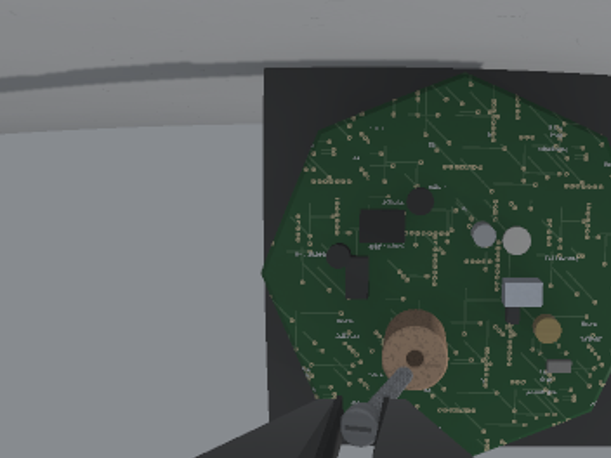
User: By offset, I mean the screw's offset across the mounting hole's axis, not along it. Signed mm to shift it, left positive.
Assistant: -1.6 mm
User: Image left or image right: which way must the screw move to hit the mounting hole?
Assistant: Image right
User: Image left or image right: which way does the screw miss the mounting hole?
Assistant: Image left
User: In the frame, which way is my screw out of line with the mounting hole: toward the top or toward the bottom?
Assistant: top
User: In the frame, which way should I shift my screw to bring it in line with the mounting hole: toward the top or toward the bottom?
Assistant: bottom
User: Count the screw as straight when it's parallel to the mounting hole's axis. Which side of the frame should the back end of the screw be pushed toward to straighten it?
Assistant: Right
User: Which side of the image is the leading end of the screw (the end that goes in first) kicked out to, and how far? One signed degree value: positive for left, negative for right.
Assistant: -14°
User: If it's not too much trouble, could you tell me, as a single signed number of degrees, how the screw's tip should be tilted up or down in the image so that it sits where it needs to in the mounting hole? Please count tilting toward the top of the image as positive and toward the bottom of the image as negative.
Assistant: -2°
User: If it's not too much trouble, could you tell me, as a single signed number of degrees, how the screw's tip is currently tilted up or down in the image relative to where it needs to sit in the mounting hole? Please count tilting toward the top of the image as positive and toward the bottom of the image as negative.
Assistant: +2°
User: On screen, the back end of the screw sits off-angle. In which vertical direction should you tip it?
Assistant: Up
